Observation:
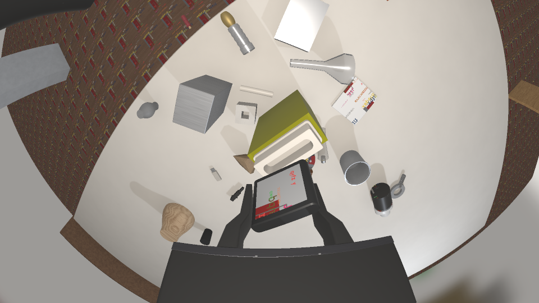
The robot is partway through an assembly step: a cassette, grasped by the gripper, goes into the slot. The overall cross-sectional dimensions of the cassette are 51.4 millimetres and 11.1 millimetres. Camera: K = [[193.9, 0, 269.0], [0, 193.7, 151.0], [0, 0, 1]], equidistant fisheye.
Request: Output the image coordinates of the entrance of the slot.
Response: (287, 157)
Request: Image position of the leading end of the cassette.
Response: (280, 174)
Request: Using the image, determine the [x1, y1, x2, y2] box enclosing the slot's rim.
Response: [261, 137, 315, 175]
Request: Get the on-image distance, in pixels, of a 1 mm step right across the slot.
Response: 1.1
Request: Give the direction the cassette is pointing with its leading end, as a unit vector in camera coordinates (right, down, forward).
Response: [-0.01, -0.54, 0.84]
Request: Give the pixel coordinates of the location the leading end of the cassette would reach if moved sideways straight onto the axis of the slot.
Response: (288, 165)
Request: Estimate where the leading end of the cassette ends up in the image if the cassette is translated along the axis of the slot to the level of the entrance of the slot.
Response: (280, 166)
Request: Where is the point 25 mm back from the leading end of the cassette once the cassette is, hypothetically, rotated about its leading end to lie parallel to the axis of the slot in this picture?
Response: (280, 192)
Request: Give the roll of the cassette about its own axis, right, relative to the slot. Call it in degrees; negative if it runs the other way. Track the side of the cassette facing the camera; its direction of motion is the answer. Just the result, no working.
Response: 8
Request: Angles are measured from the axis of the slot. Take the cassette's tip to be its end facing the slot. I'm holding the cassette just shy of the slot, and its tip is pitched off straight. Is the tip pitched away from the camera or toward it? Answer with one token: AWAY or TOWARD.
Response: TOWARD
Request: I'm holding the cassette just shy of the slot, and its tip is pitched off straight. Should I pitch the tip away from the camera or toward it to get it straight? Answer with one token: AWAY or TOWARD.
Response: AWAY
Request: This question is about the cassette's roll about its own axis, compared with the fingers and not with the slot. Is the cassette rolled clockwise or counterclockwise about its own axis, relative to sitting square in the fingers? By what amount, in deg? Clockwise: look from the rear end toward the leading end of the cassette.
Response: 31° counterclockwise
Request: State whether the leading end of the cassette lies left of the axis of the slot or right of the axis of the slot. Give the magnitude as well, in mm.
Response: 6.8 mm left
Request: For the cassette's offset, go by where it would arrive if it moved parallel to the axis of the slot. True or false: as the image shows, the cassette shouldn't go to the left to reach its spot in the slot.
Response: True
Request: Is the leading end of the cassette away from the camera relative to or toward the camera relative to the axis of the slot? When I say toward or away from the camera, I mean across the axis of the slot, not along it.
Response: Away
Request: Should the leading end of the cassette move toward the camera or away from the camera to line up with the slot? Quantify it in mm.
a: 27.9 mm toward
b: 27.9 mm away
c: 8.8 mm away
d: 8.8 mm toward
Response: d
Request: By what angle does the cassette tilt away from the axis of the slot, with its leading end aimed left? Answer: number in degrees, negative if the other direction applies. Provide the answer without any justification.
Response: 3
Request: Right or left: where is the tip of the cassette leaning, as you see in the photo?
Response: left
